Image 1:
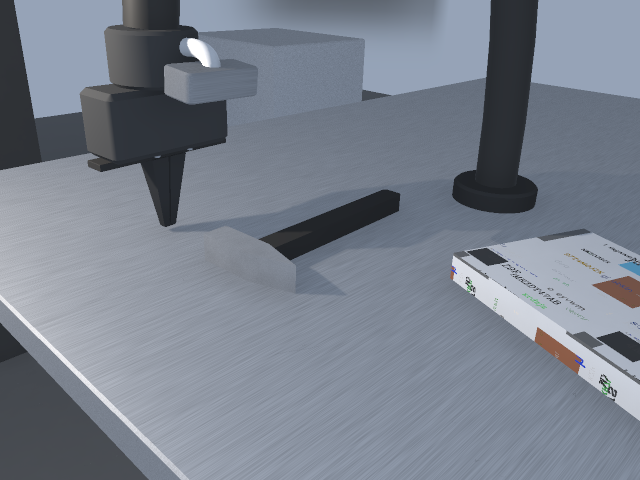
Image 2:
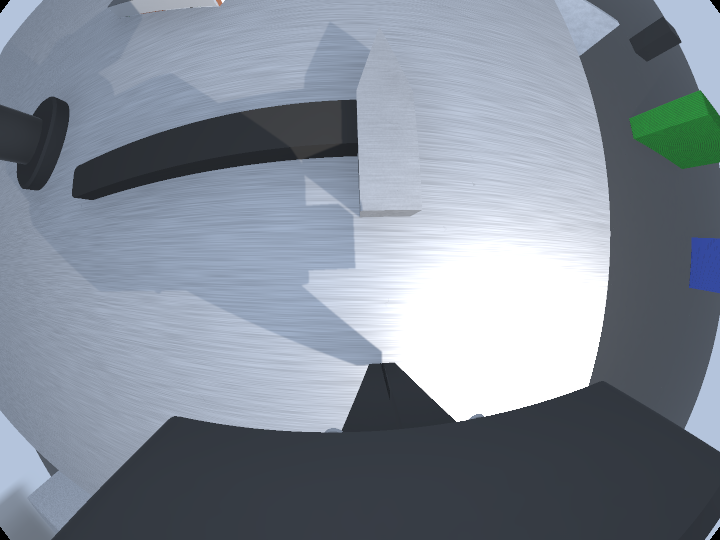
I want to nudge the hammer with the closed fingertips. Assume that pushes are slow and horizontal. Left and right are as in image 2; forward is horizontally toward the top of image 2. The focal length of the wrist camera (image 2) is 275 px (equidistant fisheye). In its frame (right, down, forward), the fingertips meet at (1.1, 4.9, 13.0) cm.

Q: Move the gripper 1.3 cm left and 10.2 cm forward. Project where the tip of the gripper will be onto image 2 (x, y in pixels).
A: (355, 156)

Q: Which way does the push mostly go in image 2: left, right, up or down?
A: up

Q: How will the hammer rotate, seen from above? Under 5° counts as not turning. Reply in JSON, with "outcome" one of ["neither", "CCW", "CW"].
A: {"outcome": "neither"}
